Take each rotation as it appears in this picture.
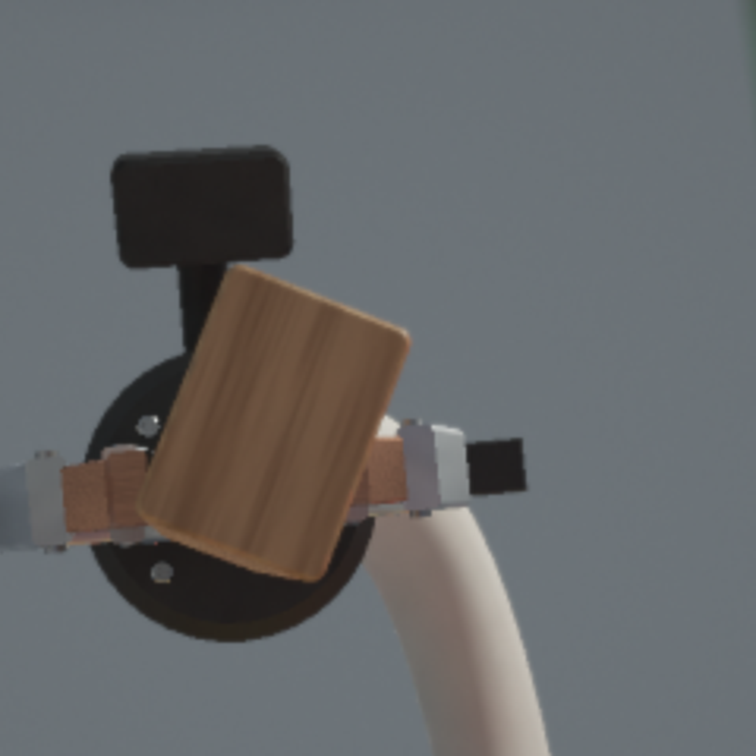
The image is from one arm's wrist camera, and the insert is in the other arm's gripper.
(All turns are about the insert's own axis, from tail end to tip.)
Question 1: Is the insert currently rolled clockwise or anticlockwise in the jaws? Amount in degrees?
Clockwise, 26°
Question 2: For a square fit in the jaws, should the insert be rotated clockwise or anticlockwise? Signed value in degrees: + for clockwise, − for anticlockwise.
-26
